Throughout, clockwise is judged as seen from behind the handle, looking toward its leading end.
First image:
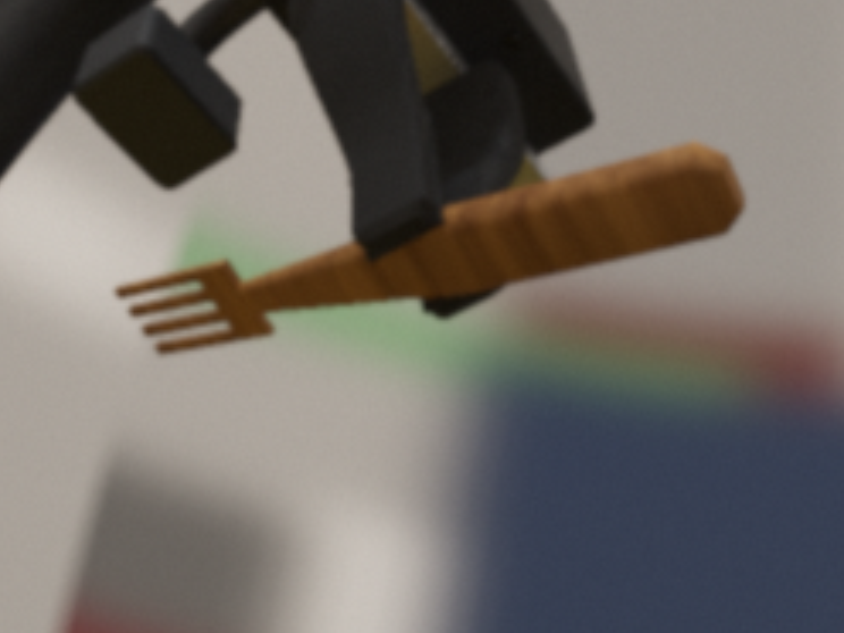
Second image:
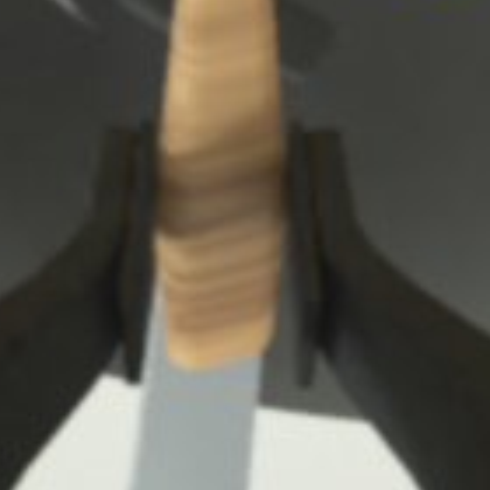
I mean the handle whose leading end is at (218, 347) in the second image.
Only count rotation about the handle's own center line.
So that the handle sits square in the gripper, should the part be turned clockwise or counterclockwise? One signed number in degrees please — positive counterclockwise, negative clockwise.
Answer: -18
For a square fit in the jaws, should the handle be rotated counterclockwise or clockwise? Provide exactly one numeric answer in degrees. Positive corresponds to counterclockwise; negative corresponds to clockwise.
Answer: -18
